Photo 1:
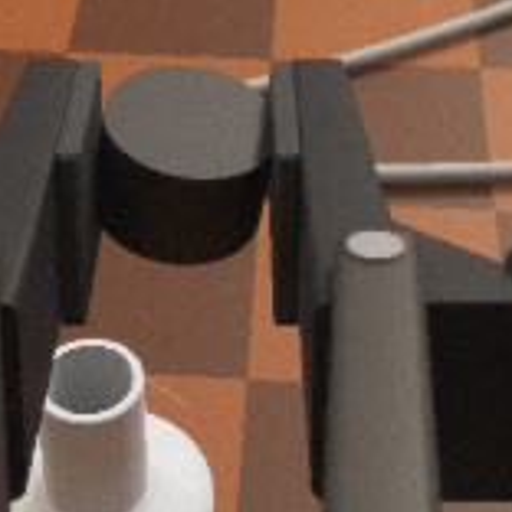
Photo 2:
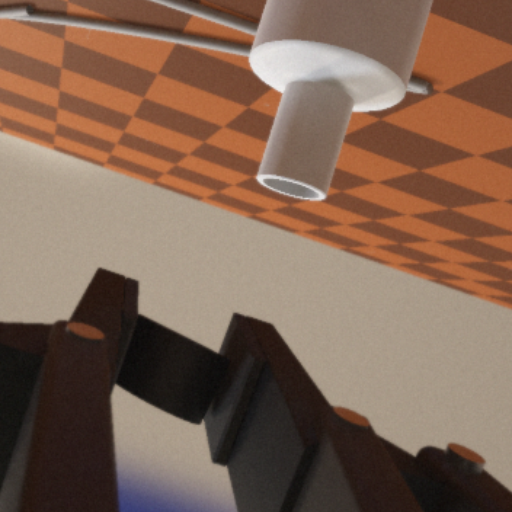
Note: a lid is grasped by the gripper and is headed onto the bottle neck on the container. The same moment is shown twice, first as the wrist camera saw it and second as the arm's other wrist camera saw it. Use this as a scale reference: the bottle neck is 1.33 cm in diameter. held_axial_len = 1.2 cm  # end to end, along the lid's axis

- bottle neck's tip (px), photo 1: (88, 379)
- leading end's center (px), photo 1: (175, 206)
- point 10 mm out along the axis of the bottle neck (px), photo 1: (84, 321)
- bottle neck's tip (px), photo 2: (290, 188)
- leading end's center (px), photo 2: (184, 336)
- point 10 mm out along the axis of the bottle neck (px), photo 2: (275, 239)
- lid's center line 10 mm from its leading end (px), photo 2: (159, 387)
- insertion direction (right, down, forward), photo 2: [0.31, -0.95, 0.09]
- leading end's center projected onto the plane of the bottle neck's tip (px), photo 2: (238, 165)
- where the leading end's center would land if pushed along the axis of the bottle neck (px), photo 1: (181, 406)
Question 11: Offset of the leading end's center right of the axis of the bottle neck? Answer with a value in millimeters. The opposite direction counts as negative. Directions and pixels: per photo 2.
-10
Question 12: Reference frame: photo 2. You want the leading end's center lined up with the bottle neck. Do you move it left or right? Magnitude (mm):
right, 10 mm
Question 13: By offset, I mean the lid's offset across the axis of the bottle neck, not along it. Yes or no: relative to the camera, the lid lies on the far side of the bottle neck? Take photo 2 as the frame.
No
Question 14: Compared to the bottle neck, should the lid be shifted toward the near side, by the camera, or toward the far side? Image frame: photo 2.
Toward the far side, 6 mm.
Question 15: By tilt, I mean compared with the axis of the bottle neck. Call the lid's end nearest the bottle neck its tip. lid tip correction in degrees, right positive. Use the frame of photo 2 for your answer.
-9
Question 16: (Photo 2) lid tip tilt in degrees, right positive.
9
